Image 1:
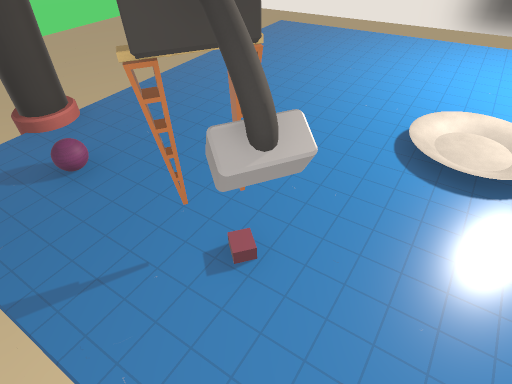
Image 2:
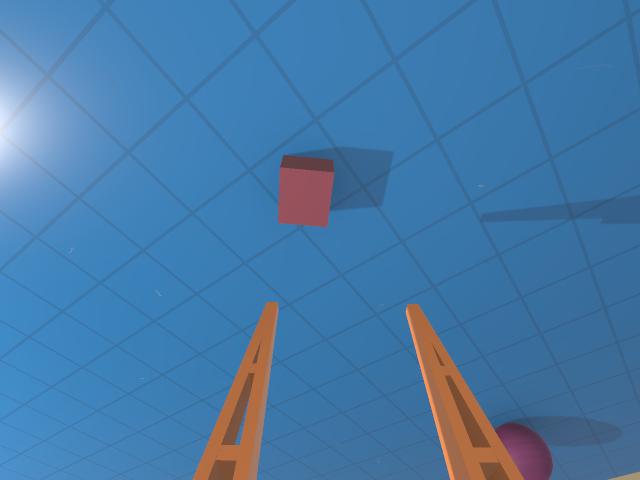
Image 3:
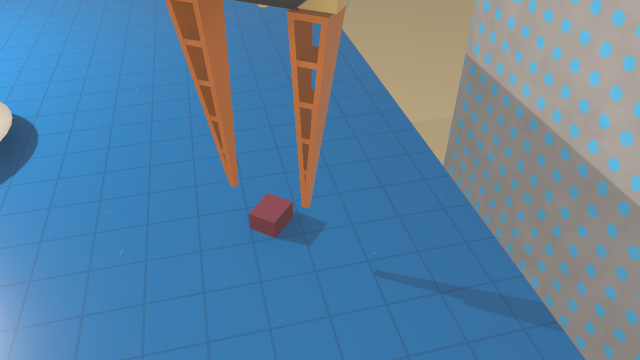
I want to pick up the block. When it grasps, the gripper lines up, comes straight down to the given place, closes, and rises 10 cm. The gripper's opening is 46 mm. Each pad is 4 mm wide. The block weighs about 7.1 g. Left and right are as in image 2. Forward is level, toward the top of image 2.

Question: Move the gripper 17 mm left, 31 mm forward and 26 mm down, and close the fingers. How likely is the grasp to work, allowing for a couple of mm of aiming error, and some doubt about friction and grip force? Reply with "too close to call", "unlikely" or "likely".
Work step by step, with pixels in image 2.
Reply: Open fingertips: (234, 195) and (357, 198)
Their height above the table: 26 mm
Way in: clear.
Between the pads: nothing. They close 11 mm short of it.
Answer: unlikely

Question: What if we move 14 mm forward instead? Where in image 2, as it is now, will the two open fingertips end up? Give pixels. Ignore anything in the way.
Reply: (275, 276) and (412, 278)

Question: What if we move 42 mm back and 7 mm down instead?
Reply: (286, 363) and (389, 364)

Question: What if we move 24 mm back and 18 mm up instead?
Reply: (277, 391) and (408, 393)
